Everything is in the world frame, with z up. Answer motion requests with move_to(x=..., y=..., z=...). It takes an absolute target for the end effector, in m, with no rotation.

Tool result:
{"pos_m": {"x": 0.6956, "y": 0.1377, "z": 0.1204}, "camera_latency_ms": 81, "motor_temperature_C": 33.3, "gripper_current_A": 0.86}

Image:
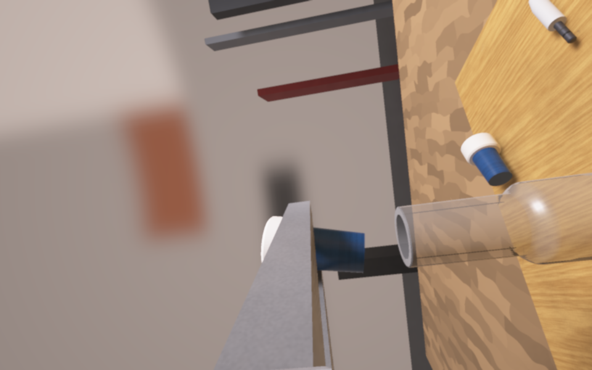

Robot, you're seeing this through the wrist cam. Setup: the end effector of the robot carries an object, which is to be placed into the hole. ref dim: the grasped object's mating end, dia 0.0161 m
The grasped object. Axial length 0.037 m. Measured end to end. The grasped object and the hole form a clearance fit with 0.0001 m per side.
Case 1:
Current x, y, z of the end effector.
{"x": 0.6956, "y": 0.1377, "z": 0.1204}
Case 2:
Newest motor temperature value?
33.3 C
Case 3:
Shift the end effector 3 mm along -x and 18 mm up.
move_to(x=0.6926, y=0.1377, z=0.1384)
